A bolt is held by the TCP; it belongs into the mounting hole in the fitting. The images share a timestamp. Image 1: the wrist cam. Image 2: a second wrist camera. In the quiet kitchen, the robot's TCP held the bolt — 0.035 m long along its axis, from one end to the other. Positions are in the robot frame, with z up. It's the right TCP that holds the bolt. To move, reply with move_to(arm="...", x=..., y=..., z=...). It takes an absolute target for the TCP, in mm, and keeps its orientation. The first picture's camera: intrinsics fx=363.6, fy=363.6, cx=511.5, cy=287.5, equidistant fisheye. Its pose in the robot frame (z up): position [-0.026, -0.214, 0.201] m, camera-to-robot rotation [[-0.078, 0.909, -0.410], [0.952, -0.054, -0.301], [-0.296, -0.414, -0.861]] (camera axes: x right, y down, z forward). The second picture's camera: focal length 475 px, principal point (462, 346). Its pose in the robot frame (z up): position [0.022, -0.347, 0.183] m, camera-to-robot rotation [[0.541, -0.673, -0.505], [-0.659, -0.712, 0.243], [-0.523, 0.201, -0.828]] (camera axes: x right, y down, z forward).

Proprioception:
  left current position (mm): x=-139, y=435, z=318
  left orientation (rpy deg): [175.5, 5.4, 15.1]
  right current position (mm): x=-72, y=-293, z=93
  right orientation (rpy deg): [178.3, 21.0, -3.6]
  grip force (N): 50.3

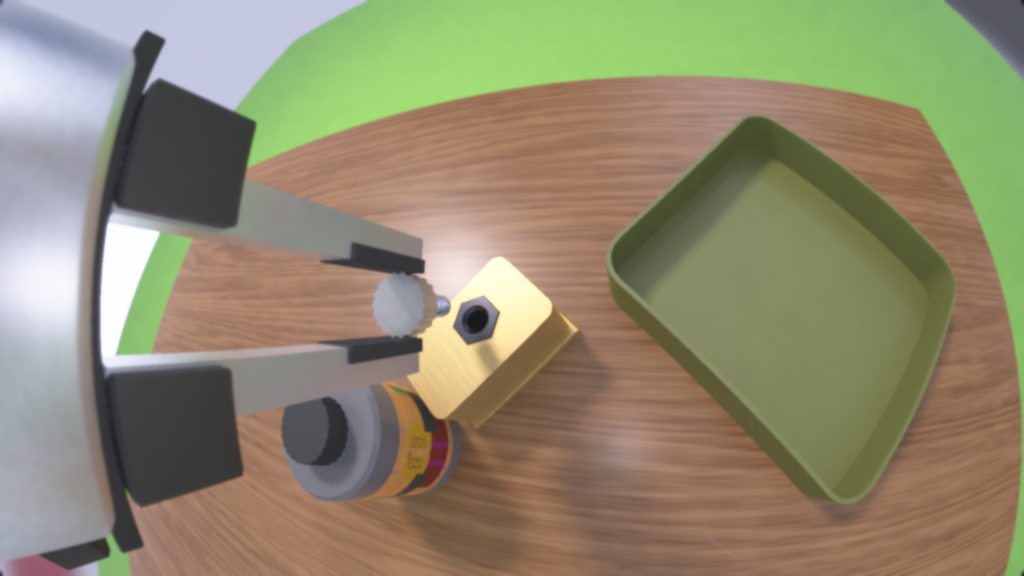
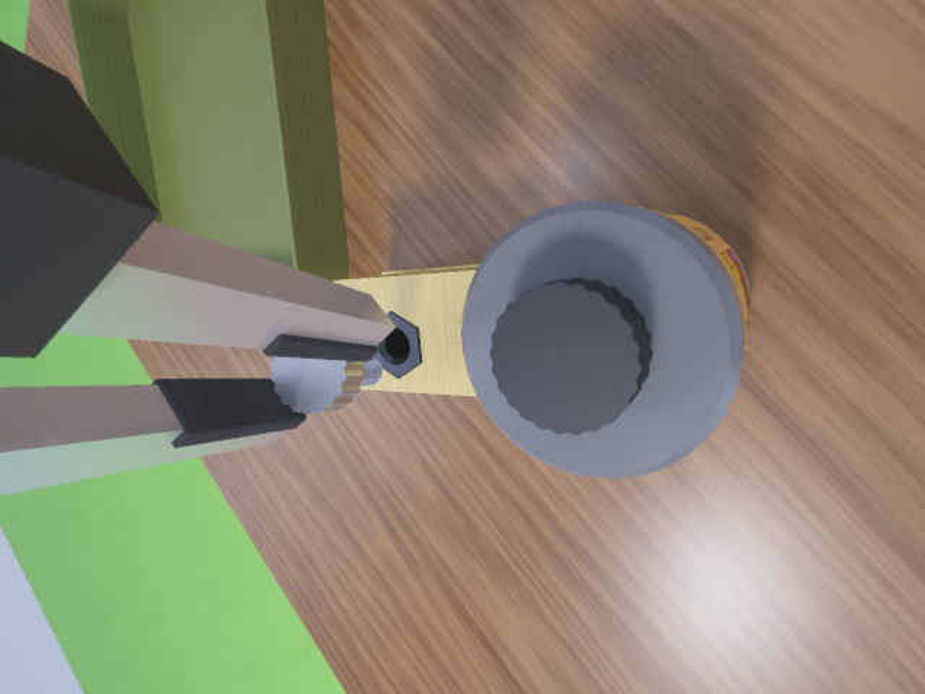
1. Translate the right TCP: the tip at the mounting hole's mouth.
move_to(arm="right", x=-73, y=-285, z=72)

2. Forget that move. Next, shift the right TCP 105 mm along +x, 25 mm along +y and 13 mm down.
move_to(arm="right", x=33, y=-268, z=80)

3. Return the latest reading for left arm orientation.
[175.5, 5.4, 15.1]
